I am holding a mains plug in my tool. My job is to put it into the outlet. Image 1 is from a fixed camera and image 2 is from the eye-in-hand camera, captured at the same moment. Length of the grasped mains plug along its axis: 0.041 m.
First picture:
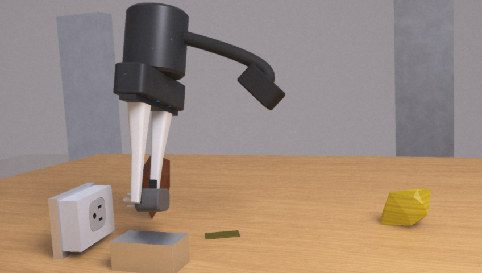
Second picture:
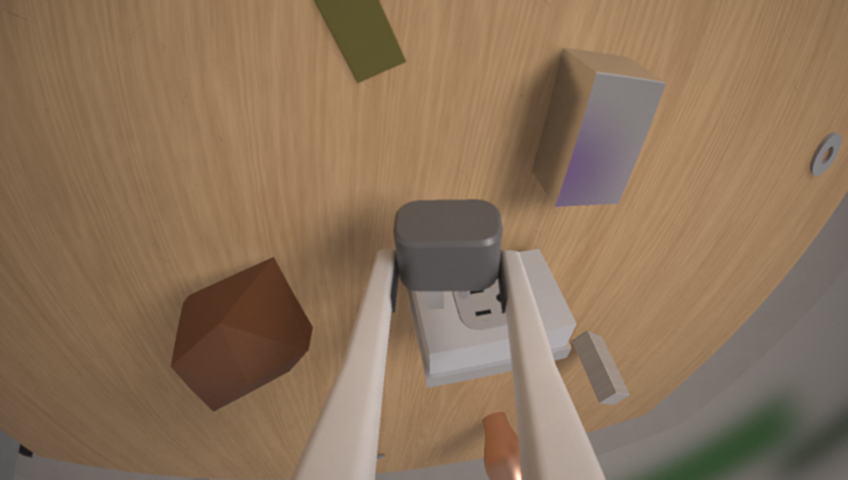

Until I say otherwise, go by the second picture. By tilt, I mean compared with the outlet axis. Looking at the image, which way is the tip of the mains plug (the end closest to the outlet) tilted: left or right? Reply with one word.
right
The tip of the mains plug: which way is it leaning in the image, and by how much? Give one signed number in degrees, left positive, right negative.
-2°
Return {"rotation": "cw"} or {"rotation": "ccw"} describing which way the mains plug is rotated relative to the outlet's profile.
{"rotation": "cw"}
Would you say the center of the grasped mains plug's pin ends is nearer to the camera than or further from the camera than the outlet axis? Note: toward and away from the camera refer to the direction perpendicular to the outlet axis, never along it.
nearer
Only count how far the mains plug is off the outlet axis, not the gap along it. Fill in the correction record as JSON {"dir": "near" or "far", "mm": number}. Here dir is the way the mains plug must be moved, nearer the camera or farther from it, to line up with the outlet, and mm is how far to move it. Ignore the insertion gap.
{"dir": "far", "mm": 16.2}
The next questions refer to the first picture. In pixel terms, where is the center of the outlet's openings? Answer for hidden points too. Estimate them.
[97, 214]
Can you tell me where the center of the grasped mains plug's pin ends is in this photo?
[126, 200]
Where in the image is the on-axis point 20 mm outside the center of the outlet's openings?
[116, 214]
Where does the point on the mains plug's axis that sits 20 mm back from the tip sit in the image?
[144, 199]
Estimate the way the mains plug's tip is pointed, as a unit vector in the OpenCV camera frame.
[-0.98, 0.03, 0.19]
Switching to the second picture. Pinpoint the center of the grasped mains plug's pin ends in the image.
[449, 295]
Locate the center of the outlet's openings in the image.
[490, 299]
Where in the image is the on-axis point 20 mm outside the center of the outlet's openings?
[495, 271]
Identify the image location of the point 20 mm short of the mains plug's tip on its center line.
[448, 262]
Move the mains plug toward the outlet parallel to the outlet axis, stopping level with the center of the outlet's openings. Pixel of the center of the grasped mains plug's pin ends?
[447, 324]
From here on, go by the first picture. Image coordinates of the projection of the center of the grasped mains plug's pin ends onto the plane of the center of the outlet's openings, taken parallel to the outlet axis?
[107, 199]
